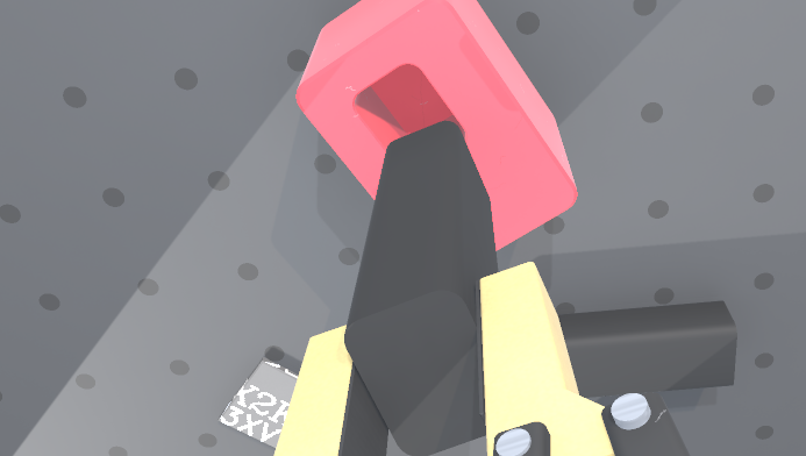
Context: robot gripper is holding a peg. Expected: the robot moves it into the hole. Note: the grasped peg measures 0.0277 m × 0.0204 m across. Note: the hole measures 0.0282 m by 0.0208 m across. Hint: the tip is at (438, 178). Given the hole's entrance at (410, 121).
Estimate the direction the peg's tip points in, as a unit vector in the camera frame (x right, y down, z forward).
[-0.01, -0.36, 0.93]

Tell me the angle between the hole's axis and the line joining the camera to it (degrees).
22

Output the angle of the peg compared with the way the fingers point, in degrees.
8

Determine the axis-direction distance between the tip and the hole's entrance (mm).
15.2

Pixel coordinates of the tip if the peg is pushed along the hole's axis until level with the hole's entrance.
(438, 154)

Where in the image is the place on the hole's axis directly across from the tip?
(409, 144)

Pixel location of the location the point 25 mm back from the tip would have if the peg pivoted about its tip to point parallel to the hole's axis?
(438, 225)

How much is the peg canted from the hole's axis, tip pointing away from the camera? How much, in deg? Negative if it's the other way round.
6

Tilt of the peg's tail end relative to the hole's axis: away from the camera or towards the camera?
Towards

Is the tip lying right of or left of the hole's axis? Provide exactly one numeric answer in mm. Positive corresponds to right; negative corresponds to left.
7.8

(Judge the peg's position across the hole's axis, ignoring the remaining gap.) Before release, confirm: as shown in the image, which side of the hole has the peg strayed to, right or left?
Right

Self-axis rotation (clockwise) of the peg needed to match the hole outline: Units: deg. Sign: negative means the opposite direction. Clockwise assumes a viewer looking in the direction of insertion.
-11

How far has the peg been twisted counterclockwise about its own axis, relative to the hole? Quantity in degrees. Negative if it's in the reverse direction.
-11

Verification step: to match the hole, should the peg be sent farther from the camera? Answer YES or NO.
NO

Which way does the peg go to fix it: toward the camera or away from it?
Toward the camera, 9.4 mm.

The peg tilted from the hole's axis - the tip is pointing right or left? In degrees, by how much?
1 degree right

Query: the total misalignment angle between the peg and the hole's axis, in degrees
6
